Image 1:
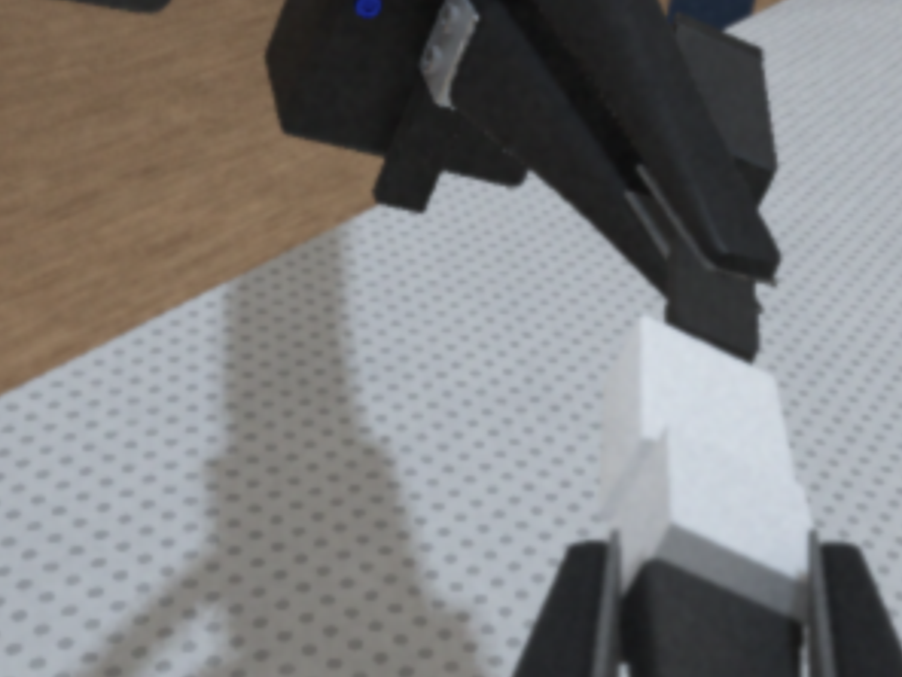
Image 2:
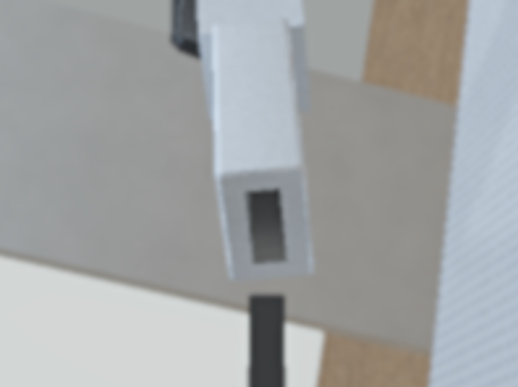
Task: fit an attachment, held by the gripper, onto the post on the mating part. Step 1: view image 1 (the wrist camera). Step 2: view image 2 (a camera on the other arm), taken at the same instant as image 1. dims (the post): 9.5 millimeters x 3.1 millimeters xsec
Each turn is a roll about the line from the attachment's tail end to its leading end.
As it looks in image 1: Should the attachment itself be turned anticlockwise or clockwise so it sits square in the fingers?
anticlockwise

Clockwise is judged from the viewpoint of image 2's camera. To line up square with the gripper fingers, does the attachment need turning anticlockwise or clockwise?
clockwise

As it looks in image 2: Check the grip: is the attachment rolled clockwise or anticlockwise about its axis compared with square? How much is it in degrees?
anticlockwise, 28 deg
